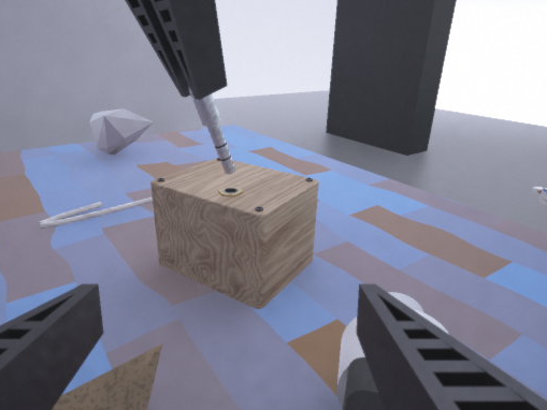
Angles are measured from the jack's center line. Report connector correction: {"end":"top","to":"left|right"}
{"end":"top","to":"right"}
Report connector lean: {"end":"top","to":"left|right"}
{"end":"top","to":"left"}
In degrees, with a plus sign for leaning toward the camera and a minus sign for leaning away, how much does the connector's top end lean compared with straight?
+9°
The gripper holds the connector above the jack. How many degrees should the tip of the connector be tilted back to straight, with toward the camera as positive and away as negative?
+9°
